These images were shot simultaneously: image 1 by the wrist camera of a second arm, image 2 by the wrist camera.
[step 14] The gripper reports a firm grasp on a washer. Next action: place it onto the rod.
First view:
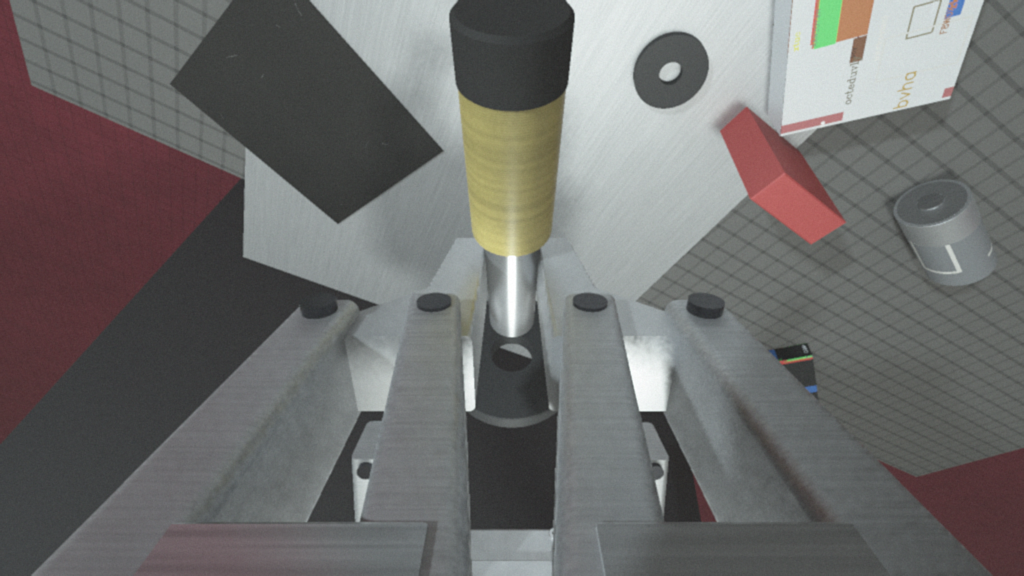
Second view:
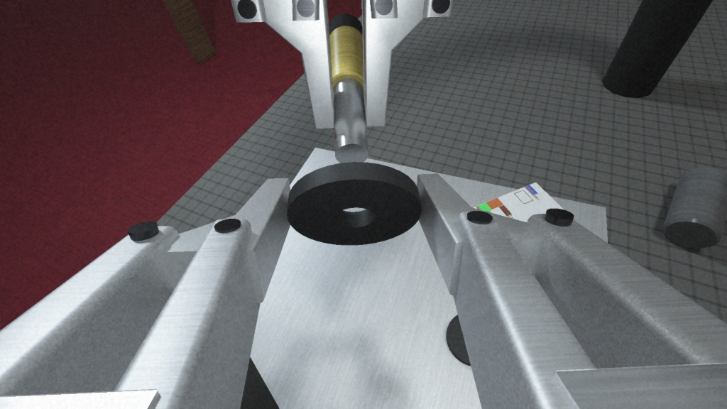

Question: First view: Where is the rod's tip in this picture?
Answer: x=511, y=317
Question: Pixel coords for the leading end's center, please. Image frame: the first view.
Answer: x=511, y=352
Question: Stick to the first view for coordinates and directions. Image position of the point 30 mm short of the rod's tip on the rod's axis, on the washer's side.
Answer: x=511, y=374
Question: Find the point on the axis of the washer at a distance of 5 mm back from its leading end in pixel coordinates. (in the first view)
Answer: x=511, y=361
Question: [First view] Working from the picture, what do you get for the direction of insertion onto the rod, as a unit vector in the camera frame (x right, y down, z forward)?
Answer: [0.00, -0.59, -0.81]
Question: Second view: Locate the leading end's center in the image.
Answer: x=354, y=201
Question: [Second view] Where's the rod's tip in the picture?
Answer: x=351, y=155
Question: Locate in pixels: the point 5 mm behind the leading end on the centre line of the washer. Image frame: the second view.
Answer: x=355, y=217
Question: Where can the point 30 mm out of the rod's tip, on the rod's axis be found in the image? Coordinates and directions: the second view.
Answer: x=356, y=245
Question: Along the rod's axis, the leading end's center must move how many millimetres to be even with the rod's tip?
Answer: 16.7 mm
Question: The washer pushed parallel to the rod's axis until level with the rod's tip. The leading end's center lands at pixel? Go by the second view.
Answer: x=351, y=155
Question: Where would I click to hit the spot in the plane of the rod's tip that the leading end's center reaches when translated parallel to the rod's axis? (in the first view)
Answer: x=511, y=317
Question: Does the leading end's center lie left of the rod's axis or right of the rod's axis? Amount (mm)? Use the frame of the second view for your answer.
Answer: 0.0 mm
